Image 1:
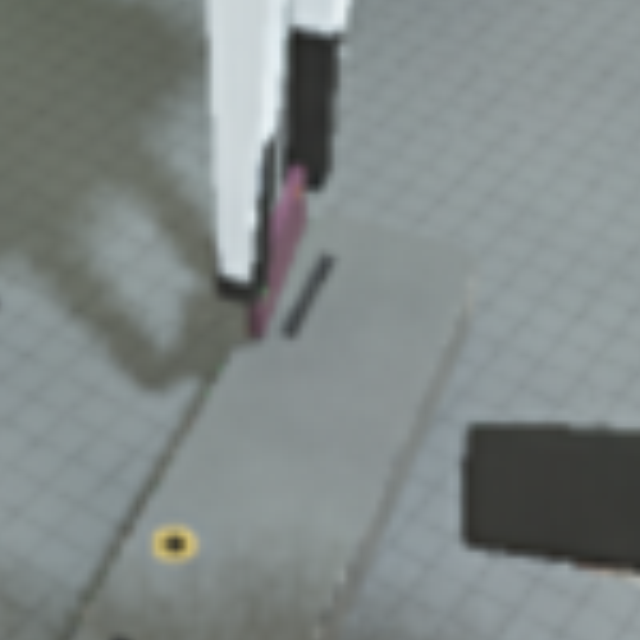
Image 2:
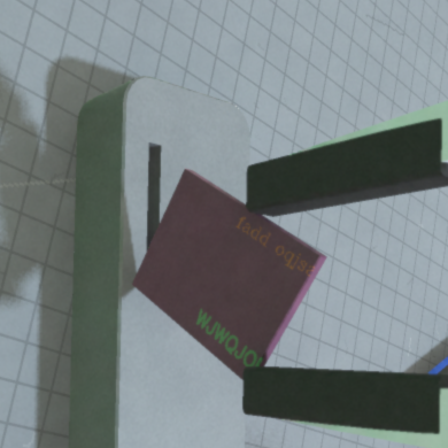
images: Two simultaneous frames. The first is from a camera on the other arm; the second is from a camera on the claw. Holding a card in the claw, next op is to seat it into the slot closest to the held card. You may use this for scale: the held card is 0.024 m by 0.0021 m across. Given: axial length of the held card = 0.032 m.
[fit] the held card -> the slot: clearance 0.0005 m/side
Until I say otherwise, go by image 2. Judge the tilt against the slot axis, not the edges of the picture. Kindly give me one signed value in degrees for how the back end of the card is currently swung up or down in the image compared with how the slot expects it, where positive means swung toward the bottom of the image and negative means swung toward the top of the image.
+35°
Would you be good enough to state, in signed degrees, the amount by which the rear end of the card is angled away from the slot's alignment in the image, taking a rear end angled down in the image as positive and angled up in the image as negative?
+35°
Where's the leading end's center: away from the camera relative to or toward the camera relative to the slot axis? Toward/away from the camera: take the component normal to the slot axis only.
Toward
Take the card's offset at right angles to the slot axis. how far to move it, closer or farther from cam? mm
farther, 5 mm
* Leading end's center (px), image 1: [279, 280]
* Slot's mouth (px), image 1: [307, 295]
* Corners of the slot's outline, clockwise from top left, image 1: [321, 253], [336, 257], [293, 339], [277, 334]
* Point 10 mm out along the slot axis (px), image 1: [310, 254]
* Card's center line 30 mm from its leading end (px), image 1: [273, 235]
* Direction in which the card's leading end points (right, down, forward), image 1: [0.11, 0.27, 0.96]
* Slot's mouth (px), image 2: [153, 206]
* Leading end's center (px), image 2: [160, 228]
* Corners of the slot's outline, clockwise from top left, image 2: [148, 142], [161, 145], [158, 270], [145, 269]
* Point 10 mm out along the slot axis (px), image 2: [188, 198]
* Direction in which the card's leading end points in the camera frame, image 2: [-0.58, -0.55, 0.60]
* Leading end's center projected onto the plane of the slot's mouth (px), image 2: [137, 232]
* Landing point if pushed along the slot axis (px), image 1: [278, 308]
